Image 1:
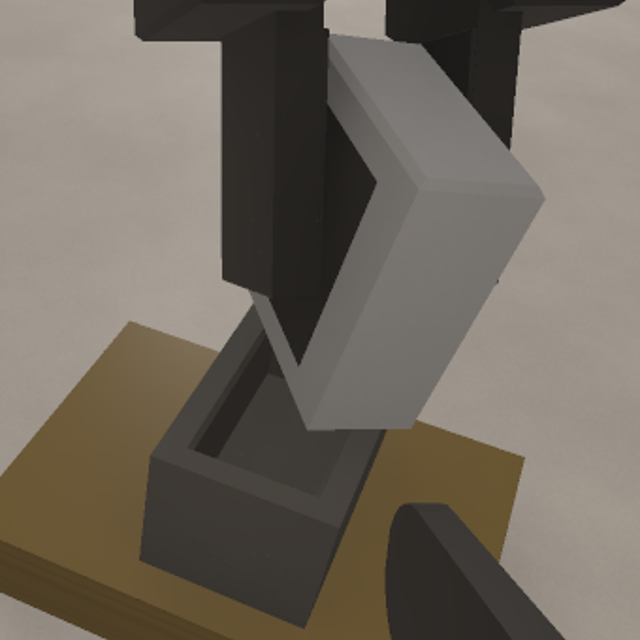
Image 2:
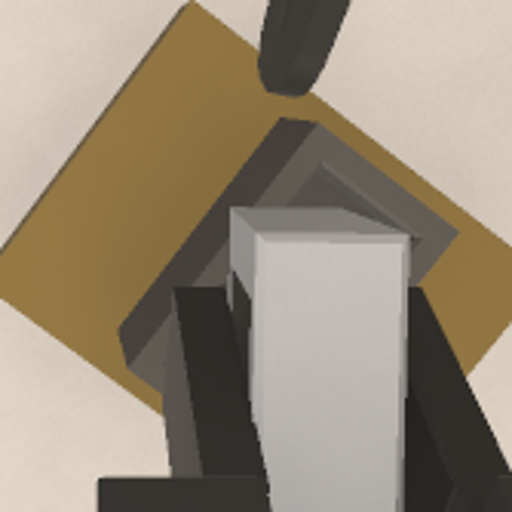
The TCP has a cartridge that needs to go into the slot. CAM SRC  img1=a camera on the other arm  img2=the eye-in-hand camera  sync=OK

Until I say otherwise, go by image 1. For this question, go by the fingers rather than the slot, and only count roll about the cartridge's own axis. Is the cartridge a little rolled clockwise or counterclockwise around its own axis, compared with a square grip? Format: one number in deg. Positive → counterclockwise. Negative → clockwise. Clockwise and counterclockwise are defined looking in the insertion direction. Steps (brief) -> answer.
Across its leading end, its midline runs from (274,346) to (359,348)
Square in the fingers, that would run from (274,347) to (359,348)
So it's rolled about 0°
=> 0
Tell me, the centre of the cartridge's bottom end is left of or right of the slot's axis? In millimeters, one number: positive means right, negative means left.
1.3
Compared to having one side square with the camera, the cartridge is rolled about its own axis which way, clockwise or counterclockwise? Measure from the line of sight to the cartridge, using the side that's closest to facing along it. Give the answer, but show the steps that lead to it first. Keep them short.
Across its leading end, its midline runs from (274,346) to (359,348)
Square to the camera, that would run from (273,329) to (360,365)
So it's rolled about 33° counterclockwise
=> counterclockwise
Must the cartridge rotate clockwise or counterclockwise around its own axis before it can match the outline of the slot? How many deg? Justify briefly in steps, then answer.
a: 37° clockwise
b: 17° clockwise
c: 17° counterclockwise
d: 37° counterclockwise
Across its leading end, its midline runs from (274,346) to (359,348)
Matched to the slot, that would run from (274,328) to (360,367)
So it's rolled about 37° counterclockwise
=> a
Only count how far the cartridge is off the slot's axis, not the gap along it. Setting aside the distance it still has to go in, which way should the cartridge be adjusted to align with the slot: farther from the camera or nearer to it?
Nearer
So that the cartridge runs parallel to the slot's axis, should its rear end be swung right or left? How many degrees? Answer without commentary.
7° left
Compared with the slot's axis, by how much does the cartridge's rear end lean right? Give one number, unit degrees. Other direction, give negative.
7
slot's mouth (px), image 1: (297,390)
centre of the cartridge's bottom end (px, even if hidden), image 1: (317,347)
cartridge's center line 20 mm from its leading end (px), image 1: (366,235)
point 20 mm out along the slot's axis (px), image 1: (325,280)
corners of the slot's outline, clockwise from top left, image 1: (281,307), (386,341), (316,492), (194,446)
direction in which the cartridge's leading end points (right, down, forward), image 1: [-0.19, 0.65, 0.73]
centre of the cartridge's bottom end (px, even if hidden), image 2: (282,328)
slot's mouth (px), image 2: (292,301)
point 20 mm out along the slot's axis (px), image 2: (330,336)
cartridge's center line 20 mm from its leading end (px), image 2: (303,360)
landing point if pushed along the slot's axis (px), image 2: (273,318)
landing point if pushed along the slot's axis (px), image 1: (309,377)
